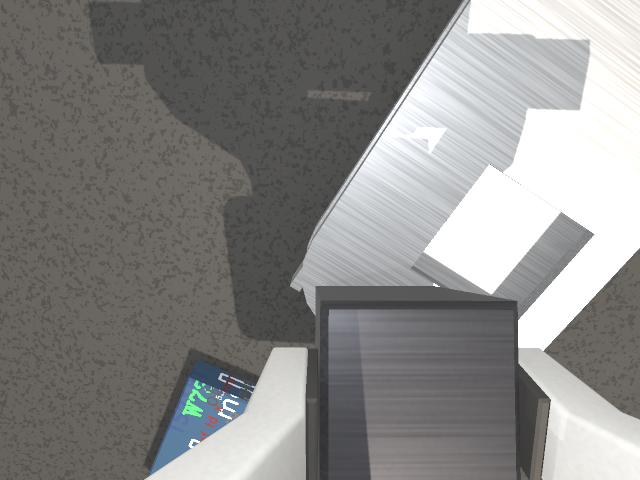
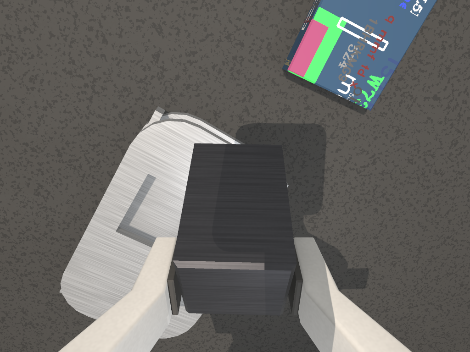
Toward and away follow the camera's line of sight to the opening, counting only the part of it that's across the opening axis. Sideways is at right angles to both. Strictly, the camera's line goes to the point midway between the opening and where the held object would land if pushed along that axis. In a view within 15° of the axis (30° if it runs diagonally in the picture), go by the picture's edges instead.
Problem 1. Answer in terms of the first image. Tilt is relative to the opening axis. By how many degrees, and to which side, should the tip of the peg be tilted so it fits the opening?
13° to the right

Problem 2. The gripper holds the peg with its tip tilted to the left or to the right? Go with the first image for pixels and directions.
The tip is tilted to the left.

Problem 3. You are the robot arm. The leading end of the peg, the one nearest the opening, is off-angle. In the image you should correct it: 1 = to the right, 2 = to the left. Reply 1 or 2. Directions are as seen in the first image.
1

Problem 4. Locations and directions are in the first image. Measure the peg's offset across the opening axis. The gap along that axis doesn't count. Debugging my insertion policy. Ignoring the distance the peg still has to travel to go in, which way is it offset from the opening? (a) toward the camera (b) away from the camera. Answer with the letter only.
b

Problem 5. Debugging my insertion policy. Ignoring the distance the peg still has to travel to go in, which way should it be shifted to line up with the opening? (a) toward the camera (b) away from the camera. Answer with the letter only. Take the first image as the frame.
a

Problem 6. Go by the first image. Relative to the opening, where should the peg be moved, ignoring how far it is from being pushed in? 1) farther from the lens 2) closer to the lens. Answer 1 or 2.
2

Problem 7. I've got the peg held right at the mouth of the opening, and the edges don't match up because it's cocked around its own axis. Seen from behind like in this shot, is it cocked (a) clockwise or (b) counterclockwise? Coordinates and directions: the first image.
b

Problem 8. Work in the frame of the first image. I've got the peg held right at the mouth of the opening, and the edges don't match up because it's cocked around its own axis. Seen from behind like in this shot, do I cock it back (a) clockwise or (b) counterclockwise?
a

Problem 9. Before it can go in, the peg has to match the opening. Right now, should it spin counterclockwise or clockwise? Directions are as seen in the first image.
clockwise

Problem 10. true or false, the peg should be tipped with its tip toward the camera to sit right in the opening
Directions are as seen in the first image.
true

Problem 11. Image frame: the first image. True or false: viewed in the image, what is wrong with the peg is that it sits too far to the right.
False

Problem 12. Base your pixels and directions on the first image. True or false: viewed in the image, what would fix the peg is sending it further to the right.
True
